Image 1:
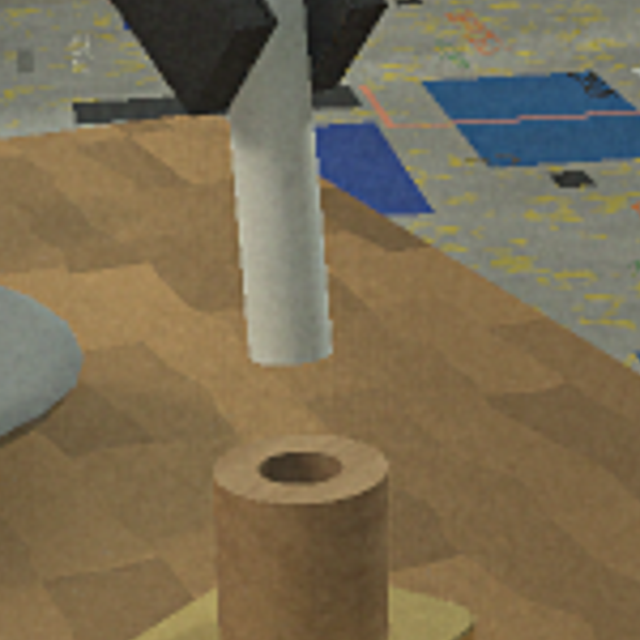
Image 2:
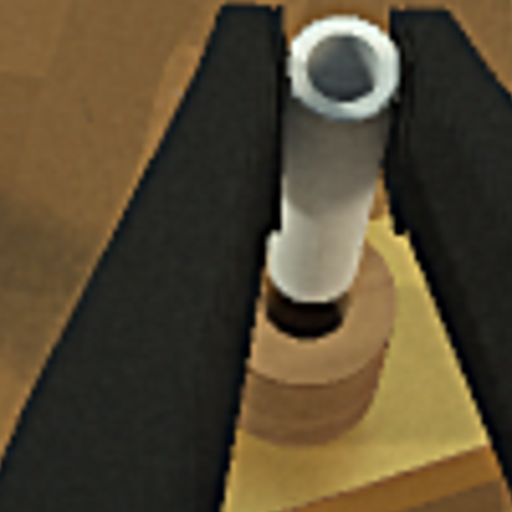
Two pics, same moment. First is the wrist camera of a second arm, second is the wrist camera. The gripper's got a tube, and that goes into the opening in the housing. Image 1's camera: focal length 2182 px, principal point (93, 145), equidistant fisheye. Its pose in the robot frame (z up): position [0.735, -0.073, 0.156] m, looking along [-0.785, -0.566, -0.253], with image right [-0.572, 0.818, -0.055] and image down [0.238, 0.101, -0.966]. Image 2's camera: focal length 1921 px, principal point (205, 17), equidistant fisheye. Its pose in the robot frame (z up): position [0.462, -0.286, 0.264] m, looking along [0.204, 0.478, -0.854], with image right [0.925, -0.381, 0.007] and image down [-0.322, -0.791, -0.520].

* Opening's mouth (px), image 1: (300, 467)
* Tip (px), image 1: (290, 353)
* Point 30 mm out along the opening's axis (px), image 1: (294, 247)
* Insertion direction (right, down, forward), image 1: [0.06, 0.97, 0.25]
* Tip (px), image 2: (312, 260)
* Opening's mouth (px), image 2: (305, 299)
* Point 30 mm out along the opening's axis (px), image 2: (320, 193)
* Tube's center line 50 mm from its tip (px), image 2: (340, 85)
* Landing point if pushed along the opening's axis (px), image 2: (305, 310)
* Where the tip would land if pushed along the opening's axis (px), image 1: (293, 464)

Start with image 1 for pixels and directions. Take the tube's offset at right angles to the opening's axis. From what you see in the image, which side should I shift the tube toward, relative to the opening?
The right

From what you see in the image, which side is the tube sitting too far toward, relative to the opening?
The left

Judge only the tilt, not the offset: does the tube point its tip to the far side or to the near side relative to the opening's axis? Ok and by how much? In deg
Near side, 4°

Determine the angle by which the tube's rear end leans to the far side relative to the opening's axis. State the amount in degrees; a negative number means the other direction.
+4

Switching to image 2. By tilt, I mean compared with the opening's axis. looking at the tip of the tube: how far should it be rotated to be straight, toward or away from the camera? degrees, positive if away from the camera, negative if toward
-5°

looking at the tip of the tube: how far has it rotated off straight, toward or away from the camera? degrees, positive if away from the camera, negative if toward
+5°
